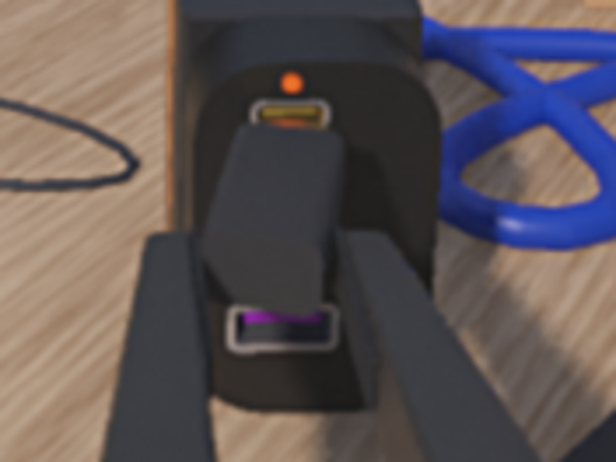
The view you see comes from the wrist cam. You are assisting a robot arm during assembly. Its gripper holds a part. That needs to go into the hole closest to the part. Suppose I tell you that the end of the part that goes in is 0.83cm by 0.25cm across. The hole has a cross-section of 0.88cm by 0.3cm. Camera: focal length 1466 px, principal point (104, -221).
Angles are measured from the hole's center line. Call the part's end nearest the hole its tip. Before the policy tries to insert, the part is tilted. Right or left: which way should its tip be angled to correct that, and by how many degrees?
Left, 14 degrees
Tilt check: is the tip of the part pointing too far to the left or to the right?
right
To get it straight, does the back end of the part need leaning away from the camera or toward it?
Away from the camera
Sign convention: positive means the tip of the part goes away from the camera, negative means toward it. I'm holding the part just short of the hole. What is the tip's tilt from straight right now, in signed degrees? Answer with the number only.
5
